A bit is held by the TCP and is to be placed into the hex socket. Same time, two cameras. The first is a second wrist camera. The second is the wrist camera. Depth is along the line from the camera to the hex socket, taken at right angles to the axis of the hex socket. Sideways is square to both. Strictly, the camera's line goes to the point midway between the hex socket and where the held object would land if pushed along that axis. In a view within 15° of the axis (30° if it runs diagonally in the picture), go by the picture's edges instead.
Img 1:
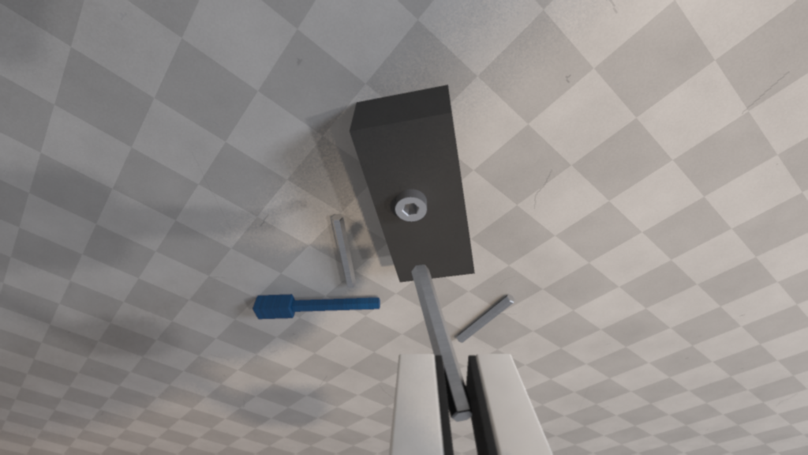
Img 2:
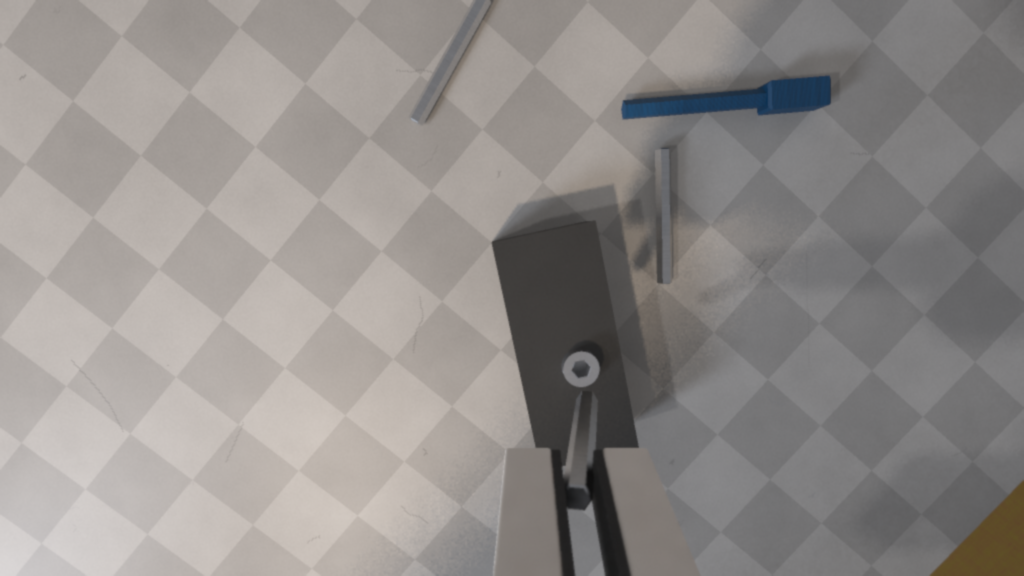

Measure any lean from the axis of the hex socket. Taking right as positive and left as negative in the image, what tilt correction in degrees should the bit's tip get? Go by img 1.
12°

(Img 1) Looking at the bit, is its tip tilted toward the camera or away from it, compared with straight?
away

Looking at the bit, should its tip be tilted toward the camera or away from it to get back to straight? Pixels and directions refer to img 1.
toward

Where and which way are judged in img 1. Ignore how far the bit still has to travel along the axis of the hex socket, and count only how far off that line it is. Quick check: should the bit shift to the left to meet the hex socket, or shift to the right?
It should shift to the left.

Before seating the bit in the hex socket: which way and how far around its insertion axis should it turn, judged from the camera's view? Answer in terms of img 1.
counterclockwise 12°

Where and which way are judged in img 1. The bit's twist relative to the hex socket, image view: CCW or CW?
CW

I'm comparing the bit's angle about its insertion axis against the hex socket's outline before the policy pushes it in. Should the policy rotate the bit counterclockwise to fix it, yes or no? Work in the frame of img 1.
Yes.
